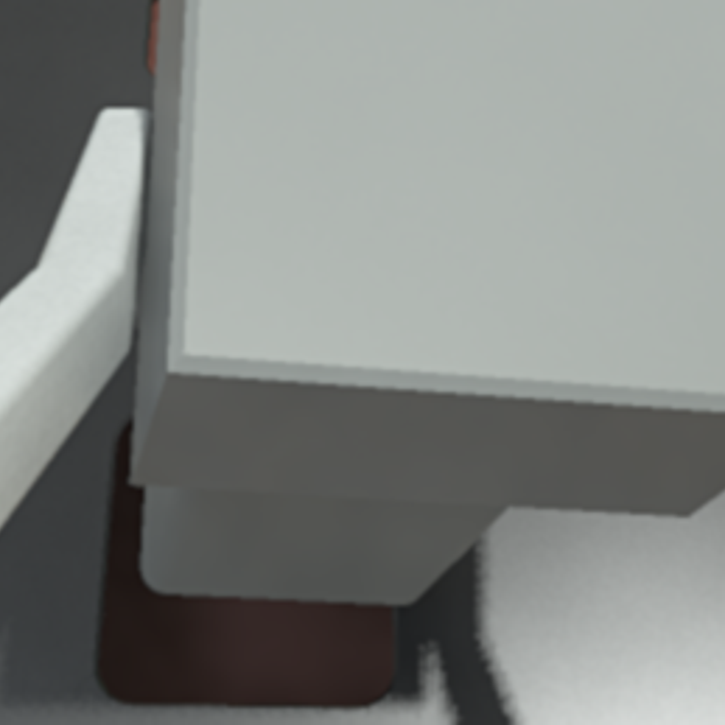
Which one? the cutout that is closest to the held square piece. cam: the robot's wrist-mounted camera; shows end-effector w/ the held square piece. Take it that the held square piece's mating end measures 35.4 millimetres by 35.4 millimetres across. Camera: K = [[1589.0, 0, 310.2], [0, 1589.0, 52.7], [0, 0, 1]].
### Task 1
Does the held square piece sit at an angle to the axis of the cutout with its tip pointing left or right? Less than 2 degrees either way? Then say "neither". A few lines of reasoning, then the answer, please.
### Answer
Tip at x=286, y=456
50 mm back along its center line: x=374, y=300
If it were straight, that would be at x=279, y=299
The difference has a component of 95.0 px right
At about 9.82 px/mm, that's 95.0 / 9.82 = 9.7 mm
Its top leans asin(9.7 / 50) = 11° that way, so its tip points left
Answer: Left
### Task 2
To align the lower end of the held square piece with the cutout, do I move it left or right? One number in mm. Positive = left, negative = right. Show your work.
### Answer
Tip at x=286, y=456, cutout at x=249, y=551
Gap along the axis ≈ 19.3 mm
Pushed straight in, it lands at x=287, y=501
Its miss has a component of 42.0 px right
Scale that way ≈ 7.3 px/mm
Offset = 42.0 / 7.3 = 5.8 mm
Answer: +5.8
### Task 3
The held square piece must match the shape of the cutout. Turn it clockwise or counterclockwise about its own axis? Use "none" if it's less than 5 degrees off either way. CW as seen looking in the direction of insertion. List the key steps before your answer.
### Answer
Across its tip, its midline runs from x=147, y=448 to x=420, y=465
Matched to the cutout, that would run from x=148, y=446 to x=420, y=467
So it's rolled about 1° counterclockwise
Answer: none
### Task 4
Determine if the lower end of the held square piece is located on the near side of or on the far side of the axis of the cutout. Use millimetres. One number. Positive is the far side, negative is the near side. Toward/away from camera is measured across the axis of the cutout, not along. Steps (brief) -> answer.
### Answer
Tip at x=286, y=456, cutout at x=249, y=551
Gap along the axis ≈ 19.3 mm
Pushed straight in, it lands at x=287, y=501
Its miss has a component of 45.8 px to the far side
Scale that way ≈ 7.32 px/mm
Offset = 45.8 / 7.32 = 6.3 mm
Answer: +6.3
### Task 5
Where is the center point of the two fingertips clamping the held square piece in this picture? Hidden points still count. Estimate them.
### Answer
x=433, y=154
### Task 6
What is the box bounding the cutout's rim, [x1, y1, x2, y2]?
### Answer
[94, 411, 394, 705]
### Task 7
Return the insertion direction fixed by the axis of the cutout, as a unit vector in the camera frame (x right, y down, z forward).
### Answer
[0.00, 0.53, 0.85]
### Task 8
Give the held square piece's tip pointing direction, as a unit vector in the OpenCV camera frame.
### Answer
[-0.19, 0.53, 0.83]
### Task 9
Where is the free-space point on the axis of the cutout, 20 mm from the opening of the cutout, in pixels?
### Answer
x=244, y=508
